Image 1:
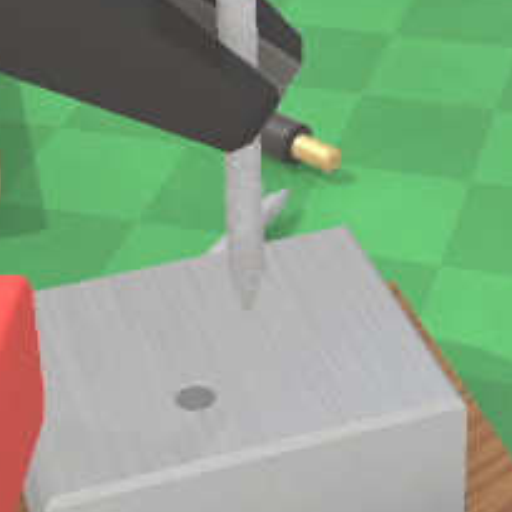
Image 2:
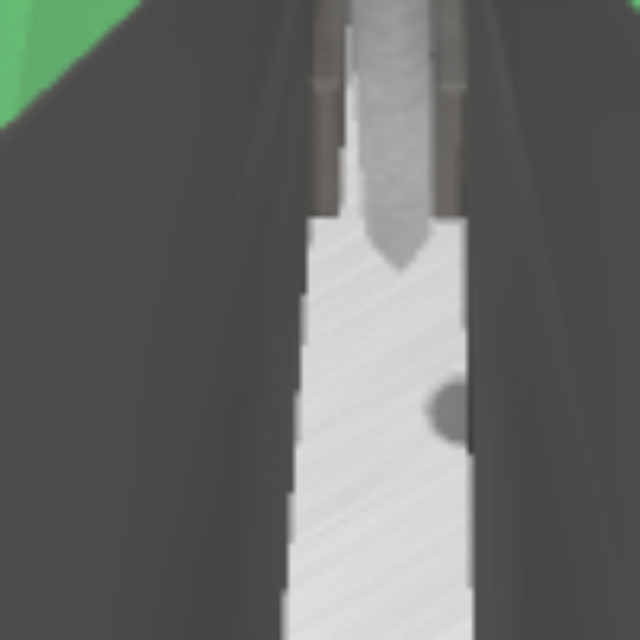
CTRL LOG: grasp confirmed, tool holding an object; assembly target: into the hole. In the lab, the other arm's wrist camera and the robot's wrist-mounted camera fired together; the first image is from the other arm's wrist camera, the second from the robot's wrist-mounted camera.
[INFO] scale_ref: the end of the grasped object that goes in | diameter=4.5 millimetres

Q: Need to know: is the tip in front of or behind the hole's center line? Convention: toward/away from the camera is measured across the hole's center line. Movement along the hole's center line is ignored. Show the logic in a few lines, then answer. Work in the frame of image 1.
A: Image 1: tip at (248, 313), hole at (195, 395)
Image 2: tip at (400, 267), hole at (465, 408)
Let g be the gap along the axis, d the offset away from image 1's camera, and s the offset to the right in image 1
s ≈ 7.3 mm
In image 1 it looks 9.4 mm out along the axis: 0.77 g + 0.63 d - 0.01 s = 9.4
In image 2 it looks -5.3 mm across the axis (right is positive): -0.91 d - 0.42 s = -5.3
Solving: g = 10.3 mm, d = 2.5 mm
Answer: behind
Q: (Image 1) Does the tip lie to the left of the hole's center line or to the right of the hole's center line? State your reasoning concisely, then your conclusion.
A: Tip at (248, 313), hole at (195, 395)
Gap along the axis ≈ 10.3 mm
Pushed straight in, it lands at (251, 379)
Its miss has a component of 57.0 px to the right
Scale that way ≈ 7.82 px/mm
Offset = 57.0 / 7.82 = 7.3 mm
Answer: right
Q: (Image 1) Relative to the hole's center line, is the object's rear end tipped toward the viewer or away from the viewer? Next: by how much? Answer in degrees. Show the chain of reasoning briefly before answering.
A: If it were straight, the object would be seen about 53° from end-on
It's seen about 55° from end-on
Its rear end leans 55 - 53 = 2° away from the viewer, so its tip points toward the viewer
Answer: 2 degrees away
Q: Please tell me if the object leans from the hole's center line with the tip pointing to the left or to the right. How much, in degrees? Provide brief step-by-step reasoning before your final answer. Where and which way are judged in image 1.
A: Tip at (248, 313)
30 mm back along its center line: (240, 101)
If it were straight, that would be at (237, 104)
The difference has a component of 2.9 px to the right
At about 8.54 px/mm, that's 2.9 / 8.54 = 0.3 mm
Its rear end leans asin(0.3 / 30) = 1° that way, so its tip points to the left
Answer: 1 degree left
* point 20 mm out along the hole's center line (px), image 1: (185, 264)
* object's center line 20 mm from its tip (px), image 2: (394, 125)
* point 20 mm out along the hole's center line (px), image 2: (477, 291)
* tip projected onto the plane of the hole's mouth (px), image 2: (398, 329)
